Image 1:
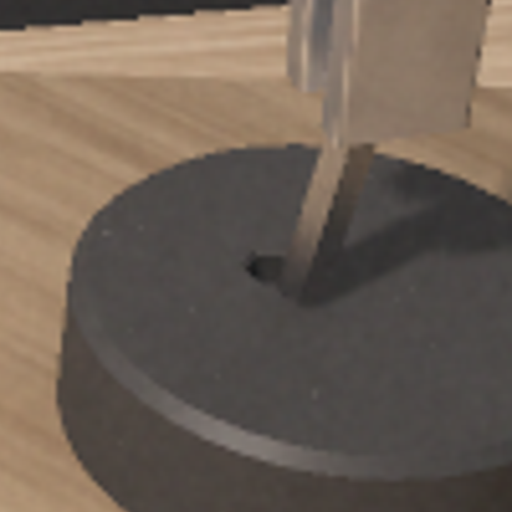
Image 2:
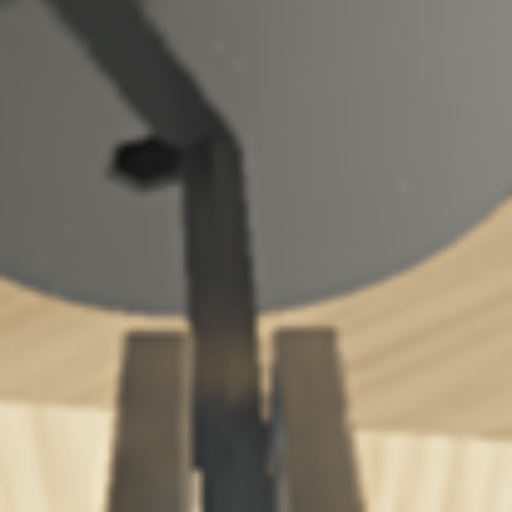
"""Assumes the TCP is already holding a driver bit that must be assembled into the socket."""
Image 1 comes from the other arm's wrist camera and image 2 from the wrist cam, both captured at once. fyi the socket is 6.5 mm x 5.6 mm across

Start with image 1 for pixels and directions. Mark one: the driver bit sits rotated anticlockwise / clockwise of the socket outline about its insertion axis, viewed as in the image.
anticlockwise

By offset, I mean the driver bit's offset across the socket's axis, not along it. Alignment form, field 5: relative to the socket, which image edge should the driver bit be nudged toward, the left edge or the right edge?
Left edge

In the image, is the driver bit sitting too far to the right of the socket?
Yes

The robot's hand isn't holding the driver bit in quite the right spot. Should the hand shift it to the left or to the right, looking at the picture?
It should shift it to the left.

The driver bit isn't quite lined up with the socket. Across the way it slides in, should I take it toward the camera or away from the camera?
away

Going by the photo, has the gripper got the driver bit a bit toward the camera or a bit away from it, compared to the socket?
A bit toward the camera, 4.6 mm.

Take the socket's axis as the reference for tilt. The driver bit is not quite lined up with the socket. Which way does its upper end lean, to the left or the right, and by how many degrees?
To the right, 7°

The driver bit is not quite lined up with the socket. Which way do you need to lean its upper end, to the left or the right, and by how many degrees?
To the left, 7°
